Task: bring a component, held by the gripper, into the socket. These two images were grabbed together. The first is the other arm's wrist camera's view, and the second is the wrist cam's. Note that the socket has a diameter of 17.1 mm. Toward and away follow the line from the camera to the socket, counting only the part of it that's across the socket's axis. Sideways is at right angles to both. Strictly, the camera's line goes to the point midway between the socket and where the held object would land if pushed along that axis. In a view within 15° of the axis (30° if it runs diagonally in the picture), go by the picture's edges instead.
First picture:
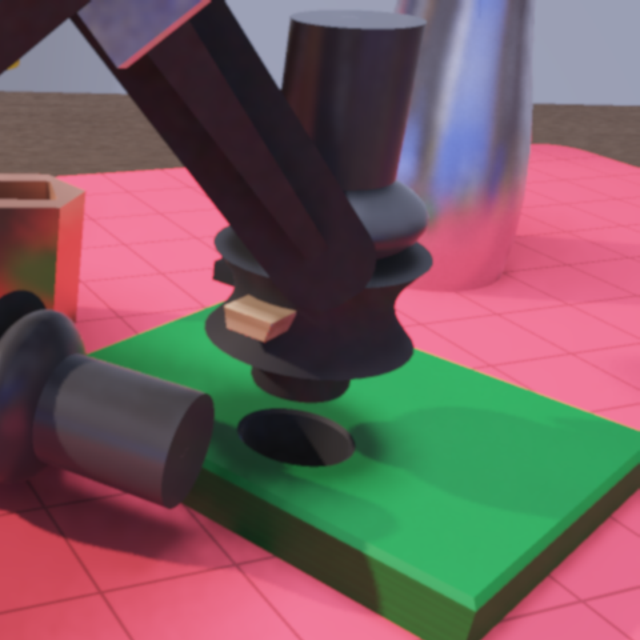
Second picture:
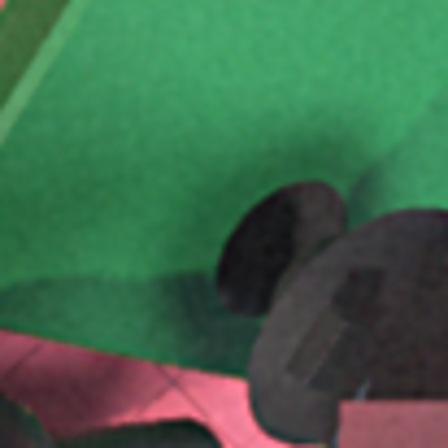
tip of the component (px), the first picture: (299, 381)
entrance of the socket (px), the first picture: (295, 436)
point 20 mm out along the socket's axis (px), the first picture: (318, 321)
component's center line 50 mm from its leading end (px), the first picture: (352, 46)
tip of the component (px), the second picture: (325, 286)
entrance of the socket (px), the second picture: (283, 249)
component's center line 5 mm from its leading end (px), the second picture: (352, 312)
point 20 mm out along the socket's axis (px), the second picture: (393, 348)
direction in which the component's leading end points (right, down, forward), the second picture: [-0.63, -0.49, 0.60]
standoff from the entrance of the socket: 9.1 mm
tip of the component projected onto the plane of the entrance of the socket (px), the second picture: (277, 243)
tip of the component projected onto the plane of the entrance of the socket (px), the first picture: (289, 431)

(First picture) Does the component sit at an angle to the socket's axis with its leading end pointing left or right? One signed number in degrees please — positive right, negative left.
2

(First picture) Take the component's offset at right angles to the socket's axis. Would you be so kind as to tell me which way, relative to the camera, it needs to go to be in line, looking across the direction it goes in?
Toward the camera

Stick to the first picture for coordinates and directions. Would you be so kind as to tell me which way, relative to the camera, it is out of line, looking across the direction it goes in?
Away from the camera

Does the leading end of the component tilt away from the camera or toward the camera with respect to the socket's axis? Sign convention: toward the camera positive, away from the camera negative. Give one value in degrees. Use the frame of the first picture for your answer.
-1

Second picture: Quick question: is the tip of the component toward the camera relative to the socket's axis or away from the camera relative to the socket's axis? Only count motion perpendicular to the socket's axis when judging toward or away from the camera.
toward

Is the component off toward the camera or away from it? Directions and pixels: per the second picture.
toward
